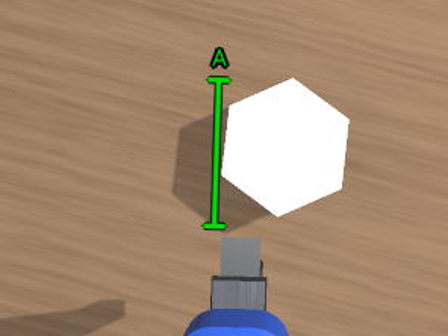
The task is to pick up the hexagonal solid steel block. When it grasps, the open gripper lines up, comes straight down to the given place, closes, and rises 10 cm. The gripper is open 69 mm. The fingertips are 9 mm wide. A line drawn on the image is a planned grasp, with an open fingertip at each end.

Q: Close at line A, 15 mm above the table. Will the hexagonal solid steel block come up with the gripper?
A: No.
